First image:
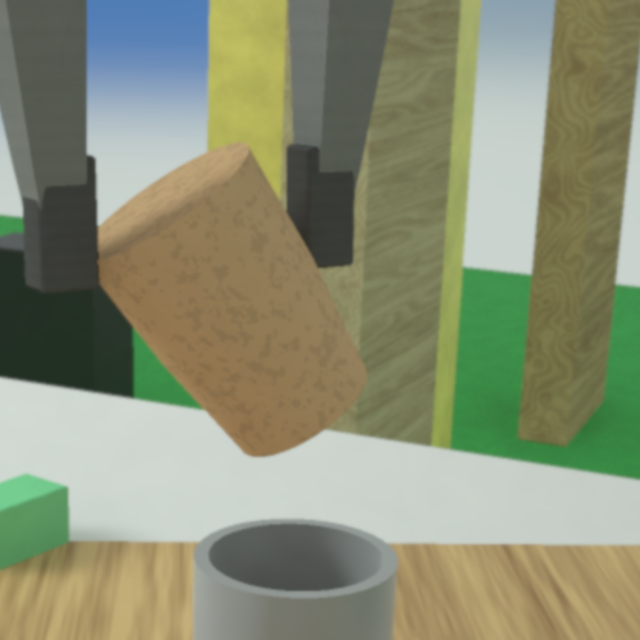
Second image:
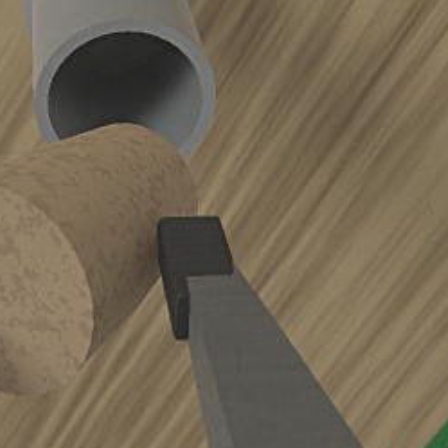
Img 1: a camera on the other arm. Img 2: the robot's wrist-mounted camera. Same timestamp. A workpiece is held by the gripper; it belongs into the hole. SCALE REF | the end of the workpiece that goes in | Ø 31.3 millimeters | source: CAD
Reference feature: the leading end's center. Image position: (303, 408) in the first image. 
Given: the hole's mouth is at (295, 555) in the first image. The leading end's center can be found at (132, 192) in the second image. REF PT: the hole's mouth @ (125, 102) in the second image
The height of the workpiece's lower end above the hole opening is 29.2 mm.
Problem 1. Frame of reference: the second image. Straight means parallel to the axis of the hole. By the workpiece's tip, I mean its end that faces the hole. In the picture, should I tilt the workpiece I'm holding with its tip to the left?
Yes

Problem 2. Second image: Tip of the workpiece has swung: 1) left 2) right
2
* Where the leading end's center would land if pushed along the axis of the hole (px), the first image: (297, 562)

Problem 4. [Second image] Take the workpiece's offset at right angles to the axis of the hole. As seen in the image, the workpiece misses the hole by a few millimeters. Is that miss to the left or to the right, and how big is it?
To the left, 1.7 mm

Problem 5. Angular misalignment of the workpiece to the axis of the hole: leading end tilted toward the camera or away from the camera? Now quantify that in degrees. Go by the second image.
Away, 17 deg
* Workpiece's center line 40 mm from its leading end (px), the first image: (178, 223)

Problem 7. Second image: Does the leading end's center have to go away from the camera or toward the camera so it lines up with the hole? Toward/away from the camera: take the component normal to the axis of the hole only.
Toward

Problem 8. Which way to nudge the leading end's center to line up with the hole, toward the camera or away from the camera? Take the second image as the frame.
Toward
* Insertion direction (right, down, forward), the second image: [-0.03, -0.41, 0.91]
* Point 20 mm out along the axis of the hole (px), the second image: (134, 152)
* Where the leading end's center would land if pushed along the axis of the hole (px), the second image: (119, 113)
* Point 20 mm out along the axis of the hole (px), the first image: (299, 452)
